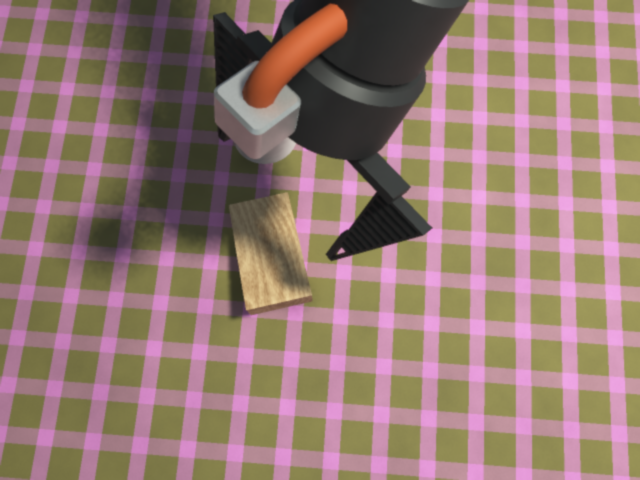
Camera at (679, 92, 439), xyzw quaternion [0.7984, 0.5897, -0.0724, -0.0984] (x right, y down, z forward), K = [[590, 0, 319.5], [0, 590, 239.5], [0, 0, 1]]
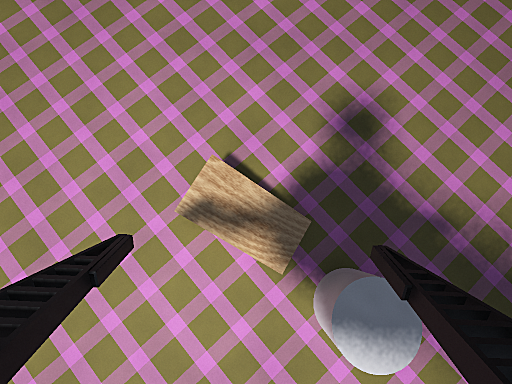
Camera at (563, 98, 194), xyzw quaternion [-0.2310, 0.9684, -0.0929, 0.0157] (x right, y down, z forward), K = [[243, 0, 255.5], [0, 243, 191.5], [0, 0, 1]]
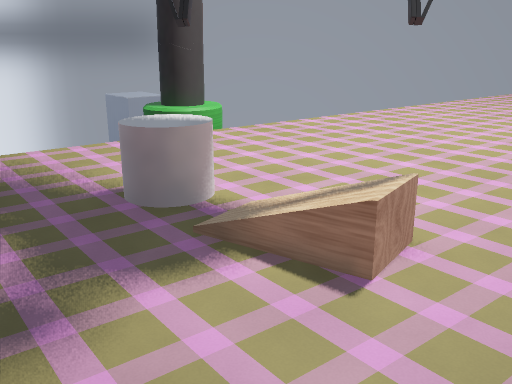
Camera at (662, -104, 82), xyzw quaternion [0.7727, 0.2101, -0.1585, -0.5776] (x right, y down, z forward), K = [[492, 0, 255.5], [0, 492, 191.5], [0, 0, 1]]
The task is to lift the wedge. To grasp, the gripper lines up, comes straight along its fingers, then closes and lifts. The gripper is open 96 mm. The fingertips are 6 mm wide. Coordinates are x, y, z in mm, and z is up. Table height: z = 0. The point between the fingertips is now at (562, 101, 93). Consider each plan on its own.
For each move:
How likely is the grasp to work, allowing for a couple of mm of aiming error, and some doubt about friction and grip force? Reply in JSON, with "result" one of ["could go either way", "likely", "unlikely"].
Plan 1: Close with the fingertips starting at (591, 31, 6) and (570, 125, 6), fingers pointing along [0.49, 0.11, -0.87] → {"result": "likely"}
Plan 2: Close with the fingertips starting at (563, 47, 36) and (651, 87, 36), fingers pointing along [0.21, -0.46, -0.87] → {"result": "unlikely"}
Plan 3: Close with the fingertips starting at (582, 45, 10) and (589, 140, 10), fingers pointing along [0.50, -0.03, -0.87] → {"result": "likely"}
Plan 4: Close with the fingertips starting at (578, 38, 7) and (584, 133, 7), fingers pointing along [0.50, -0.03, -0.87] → {"result": "likely"}
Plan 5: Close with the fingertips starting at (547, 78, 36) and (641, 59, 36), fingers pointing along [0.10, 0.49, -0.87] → {"result": "unlikely"}
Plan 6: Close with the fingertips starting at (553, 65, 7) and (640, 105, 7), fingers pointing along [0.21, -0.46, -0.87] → {"result": "unlikely"}
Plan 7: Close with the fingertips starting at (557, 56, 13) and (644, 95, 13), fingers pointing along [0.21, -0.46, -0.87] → {"result": "unlikely"}
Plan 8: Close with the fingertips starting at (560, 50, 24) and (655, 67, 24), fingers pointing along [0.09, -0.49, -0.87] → {"result": "unlikely"}
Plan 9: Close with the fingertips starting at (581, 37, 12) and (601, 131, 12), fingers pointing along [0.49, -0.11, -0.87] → {"result": "likely"}
